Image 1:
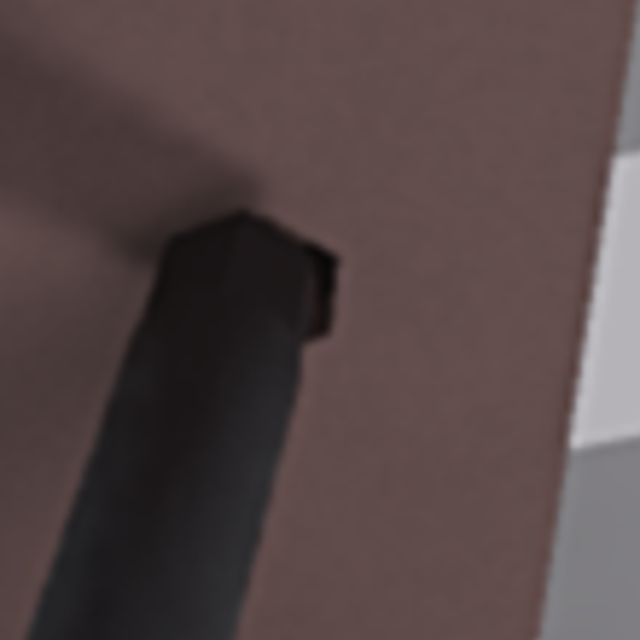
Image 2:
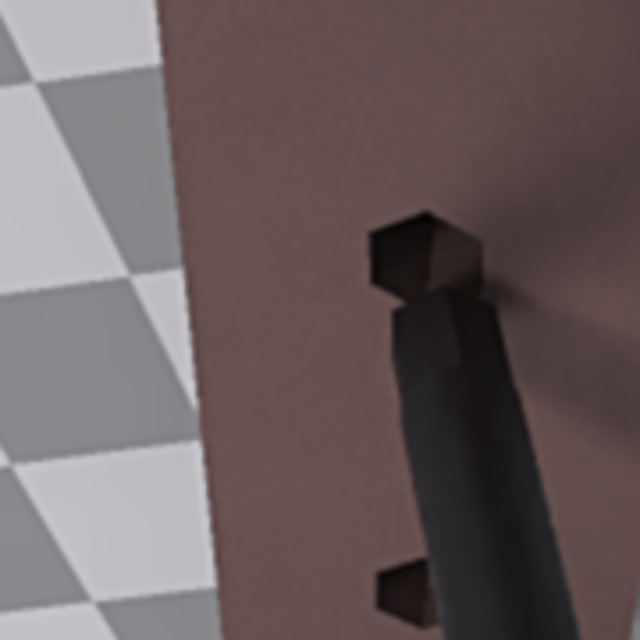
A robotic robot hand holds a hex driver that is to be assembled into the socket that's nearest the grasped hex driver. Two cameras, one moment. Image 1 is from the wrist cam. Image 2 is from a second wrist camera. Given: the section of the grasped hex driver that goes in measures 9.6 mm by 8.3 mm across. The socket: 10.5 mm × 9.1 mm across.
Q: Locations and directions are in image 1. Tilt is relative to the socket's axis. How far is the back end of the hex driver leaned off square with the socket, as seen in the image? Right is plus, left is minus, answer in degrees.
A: -12°
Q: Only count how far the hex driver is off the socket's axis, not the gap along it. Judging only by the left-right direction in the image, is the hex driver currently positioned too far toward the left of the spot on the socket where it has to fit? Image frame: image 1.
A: Yes
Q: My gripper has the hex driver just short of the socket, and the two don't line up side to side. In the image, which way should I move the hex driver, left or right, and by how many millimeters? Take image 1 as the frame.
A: Right, 0.9 mm
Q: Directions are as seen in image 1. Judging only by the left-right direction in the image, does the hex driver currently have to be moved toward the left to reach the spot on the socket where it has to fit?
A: No
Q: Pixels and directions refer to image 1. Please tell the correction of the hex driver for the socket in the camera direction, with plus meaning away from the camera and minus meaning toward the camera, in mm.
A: +3.4 mm
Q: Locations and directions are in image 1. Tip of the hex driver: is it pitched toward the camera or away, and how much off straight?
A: Away, 3°
